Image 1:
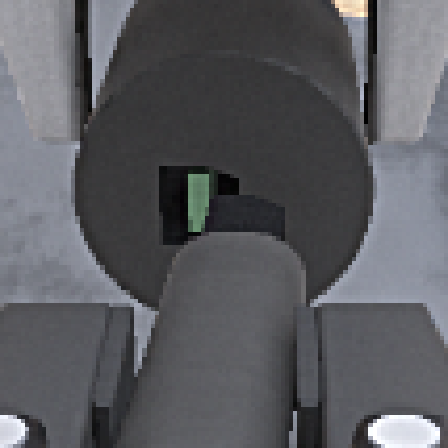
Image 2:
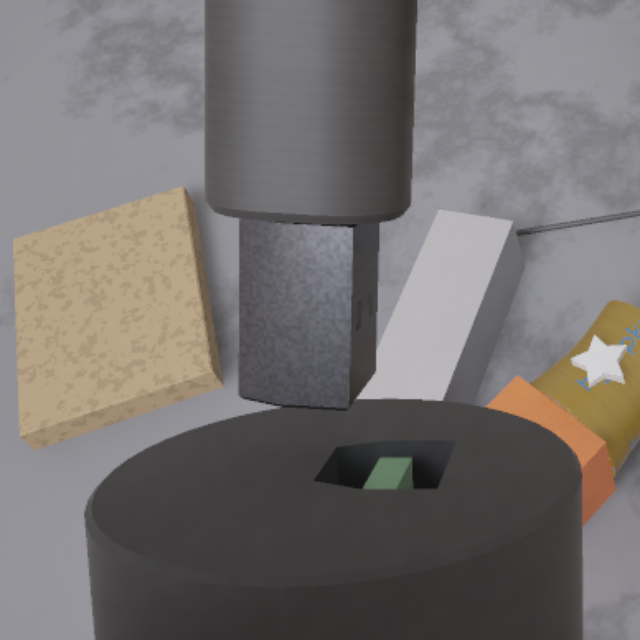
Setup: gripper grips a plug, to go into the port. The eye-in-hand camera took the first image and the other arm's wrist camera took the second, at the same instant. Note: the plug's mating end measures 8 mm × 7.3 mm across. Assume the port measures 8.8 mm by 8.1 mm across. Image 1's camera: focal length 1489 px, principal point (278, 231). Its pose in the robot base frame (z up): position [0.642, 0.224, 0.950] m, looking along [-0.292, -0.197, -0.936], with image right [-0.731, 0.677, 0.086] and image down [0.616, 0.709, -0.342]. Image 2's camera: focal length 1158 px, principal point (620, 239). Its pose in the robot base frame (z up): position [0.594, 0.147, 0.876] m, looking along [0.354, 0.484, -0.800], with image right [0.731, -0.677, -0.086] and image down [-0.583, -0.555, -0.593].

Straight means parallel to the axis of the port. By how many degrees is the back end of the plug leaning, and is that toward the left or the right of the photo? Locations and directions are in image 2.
3°, toward the right.

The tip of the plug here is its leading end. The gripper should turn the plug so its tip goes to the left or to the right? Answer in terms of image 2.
So the tip goes to the right.

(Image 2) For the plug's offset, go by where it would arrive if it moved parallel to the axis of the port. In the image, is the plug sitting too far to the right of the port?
No

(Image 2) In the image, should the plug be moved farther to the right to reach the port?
Yes

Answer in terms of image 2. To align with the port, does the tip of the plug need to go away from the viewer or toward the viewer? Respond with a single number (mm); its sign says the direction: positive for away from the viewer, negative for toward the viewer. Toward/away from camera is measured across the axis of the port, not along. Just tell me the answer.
-2.0

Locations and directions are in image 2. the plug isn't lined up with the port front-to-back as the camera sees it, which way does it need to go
forward, toward the camera

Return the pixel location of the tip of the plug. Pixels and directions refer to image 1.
(249, 231)

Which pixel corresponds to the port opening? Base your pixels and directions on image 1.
(199, 206)

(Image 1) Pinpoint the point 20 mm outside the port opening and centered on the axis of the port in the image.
(188, 290)

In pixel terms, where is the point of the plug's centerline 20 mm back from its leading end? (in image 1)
(230, 321)

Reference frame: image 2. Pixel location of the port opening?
(386, 463)

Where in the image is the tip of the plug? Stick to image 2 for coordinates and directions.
(307, 389)

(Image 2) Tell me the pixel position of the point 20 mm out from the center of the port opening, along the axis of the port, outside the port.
(375, 161)

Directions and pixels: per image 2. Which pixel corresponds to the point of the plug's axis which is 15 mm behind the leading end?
(311, 163)

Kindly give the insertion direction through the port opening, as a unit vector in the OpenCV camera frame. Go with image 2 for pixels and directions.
[0.00, 0.98, 0.17]

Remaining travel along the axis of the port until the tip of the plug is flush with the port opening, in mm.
4.8 mm

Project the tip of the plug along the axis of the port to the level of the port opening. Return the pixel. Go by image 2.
(311, 459)

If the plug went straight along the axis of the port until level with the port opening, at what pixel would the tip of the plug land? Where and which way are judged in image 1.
(250, 213)

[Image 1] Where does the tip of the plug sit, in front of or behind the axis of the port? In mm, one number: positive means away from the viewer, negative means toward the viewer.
0.3

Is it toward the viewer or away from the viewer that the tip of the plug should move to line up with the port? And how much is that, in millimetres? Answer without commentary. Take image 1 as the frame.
0.3 mm toward
